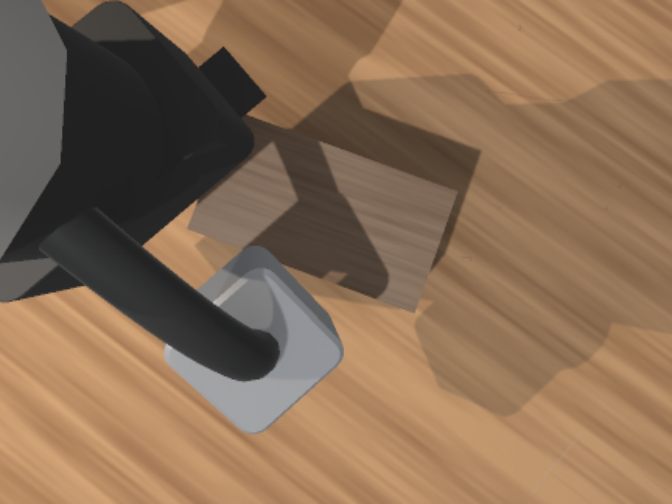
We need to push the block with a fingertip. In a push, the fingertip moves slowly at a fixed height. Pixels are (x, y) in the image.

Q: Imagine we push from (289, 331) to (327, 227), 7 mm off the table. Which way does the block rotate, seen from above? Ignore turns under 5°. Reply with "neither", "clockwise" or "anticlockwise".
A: neither
